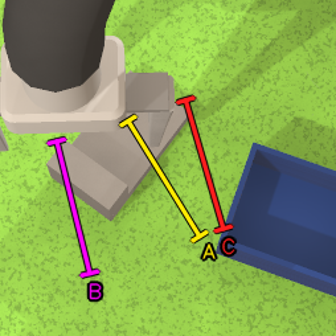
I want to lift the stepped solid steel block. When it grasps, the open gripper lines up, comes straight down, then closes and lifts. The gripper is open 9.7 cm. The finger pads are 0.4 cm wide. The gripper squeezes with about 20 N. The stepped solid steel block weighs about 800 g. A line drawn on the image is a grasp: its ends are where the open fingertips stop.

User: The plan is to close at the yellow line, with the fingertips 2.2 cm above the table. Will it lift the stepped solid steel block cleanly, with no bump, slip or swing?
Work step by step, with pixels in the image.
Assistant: Open fingertips: (128, 120) and (199, 236)
Way in: clear.
Between the pads: nothing. They close 0.8 cm short of it.
Answer: No
